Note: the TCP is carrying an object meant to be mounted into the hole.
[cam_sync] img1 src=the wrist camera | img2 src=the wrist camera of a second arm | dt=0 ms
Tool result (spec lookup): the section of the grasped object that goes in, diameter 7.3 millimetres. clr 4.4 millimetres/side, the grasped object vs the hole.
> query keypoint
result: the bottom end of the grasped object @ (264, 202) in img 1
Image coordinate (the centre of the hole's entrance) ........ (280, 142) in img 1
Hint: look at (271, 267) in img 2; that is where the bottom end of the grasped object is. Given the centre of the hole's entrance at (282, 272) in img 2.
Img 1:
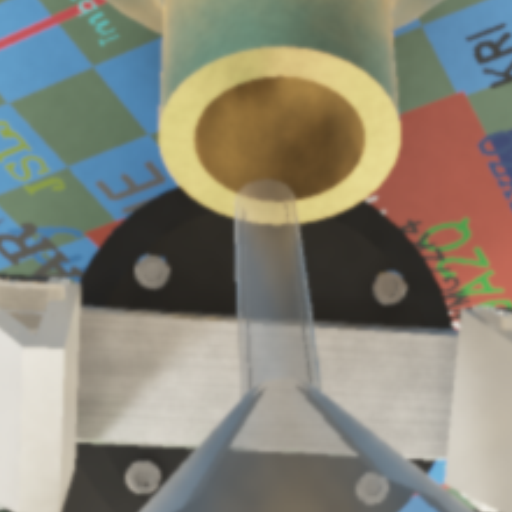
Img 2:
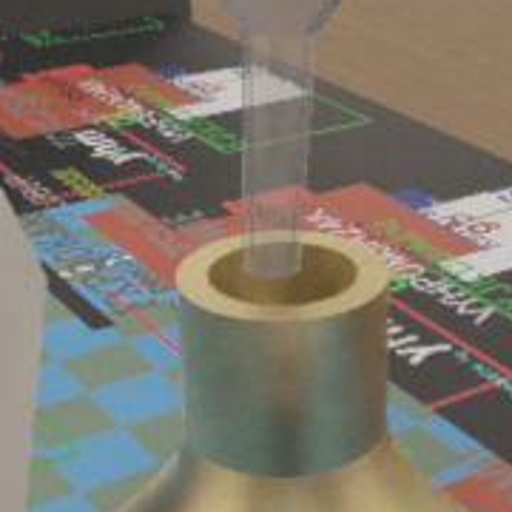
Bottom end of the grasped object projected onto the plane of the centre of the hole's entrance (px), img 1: (264, 179)

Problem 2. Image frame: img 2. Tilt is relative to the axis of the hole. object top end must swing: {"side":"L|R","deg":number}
{"side":"L","deg":3}
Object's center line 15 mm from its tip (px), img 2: (275, 125)
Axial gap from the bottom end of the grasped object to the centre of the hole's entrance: 3 mm
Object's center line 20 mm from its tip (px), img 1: (279, 365)

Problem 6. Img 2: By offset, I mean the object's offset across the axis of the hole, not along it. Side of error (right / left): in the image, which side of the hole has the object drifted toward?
Left

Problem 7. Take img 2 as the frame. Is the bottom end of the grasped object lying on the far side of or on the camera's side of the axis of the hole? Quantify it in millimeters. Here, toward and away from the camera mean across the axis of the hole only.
Camera's side, 5 mm

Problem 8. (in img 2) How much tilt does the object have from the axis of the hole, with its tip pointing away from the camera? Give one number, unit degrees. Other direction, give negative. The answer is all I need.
-4

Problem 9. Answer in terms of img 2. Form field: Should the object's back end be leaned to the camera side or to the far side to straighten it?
The back end should be leaned 4° to the camera side.
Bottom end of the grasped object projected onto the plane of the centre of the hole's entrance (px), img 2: (272, 293)
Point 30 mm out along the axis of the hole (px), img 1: (285, 409)
